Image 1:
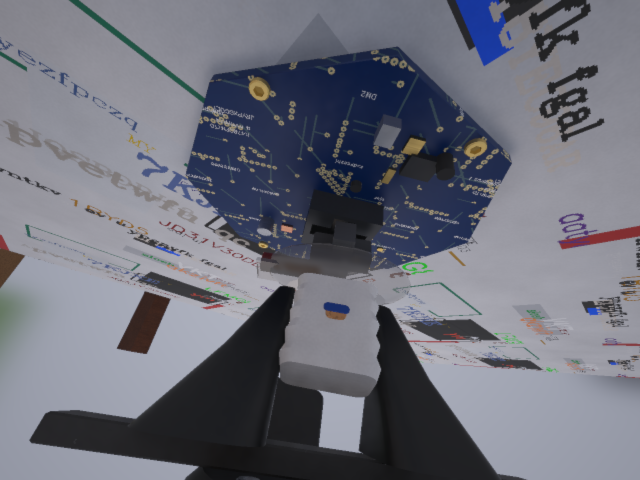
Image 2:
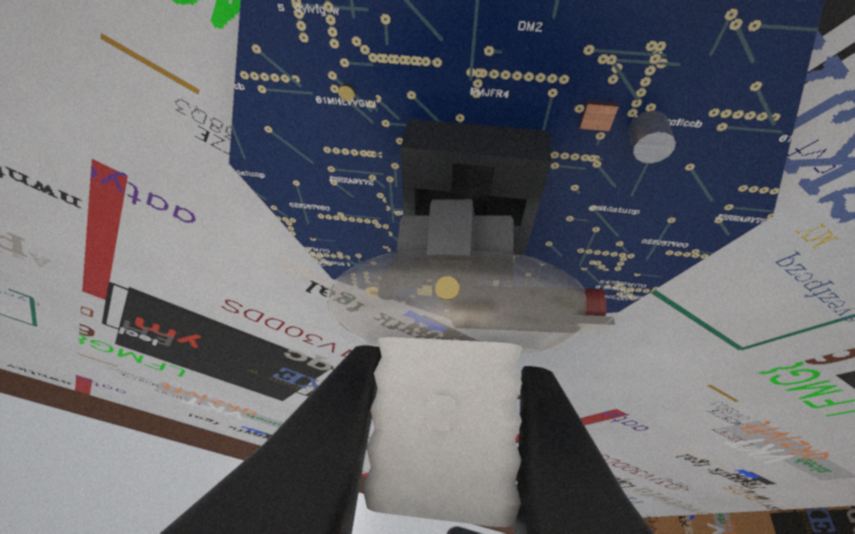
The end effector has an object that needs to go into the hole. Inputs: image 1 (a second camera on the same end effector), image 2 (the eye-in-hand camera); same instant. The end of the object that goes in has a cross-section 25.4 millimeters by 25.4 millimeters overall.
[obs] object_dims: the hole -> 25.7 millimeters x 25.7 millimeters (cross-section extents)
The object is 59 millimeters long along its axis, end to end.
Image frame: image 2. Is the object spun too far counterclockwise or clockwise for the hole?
Counterclockwise
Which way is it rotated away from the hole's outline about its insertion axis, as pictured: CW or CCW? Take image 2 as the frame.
CCW
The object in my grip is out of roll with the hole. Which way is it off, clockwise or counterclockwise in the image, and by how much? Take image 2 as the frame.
Counterclockwise, by 8°.
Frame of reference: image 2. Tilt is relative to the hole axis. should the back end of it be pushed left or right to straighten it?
left
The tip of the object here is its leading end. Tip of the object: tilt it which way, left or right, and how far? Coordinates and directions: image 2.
4° to the right
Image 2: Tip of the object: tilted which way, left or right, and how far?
4° to the left
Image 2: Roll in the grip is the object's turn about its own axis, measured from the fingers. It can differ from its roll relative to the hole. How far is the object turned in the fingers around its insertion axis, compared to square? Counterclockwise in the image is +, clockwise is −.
7°
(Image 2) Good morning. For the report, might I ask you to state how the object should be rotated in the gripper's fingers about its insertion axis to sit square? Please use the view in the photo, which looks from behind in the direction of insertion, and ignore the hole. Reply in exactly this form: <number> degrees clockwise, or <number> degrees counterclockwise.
7 degrees clockwise
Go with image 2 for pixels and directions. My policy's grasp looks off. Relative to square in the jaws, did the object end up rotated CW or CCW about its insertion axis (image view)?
CCW
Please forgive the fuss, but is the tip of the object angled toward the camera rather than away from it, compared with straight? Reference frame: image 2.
Yes
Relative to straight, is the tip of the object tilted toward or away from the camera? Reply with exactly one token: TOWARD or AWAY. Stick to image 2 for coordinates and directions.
TOWARD
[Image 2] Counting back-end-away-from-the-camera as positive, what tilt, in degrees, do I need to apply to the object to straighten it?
-19 degrees
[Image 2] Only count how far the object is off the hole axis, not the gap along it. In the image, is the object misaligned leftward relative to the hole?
Yes
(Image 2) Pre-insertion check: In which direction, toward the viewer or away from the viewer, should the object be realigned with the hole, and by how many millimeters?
Toward the viewer, 1 mm
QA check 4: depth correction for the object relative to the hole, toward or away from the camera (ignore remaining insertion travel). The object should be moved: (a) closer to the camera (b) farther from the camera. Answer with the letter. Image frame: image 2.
a
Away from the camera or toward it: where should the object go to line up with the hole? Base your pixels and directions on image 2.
Toward it
